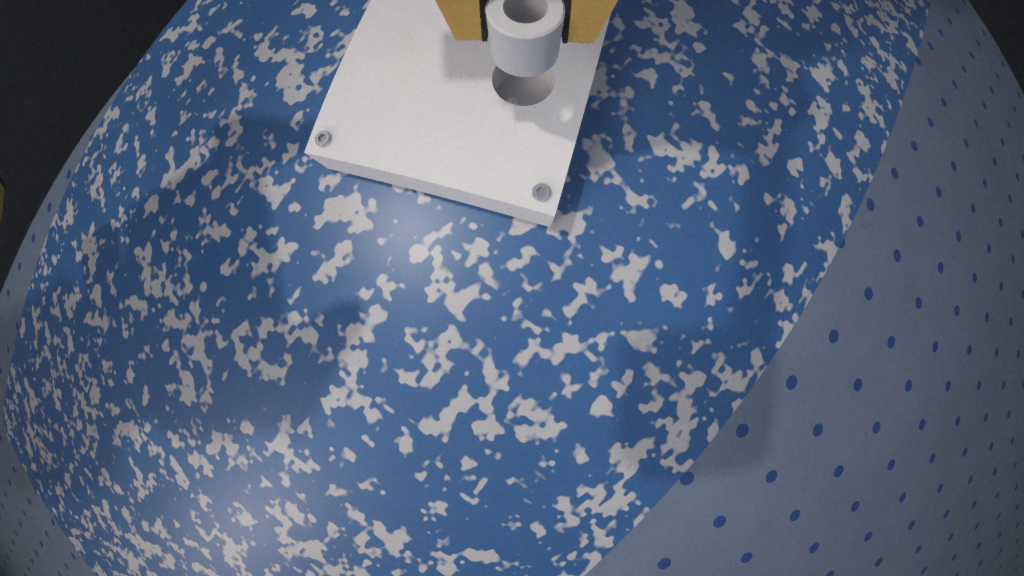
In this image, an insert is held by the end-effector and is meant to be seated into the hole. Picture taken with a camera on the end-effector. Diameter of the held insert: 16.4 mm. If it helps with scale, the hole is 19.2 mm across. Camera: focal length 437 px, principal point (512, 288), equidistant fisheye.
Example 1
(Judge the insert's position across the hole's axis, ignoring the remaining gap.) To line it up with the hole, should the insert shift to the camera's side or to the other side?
the other side
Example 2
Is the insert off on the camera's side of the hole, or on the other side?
the camera's side
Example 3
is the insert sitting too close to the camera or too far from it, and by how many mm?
too close to the camera, 7.2 mm
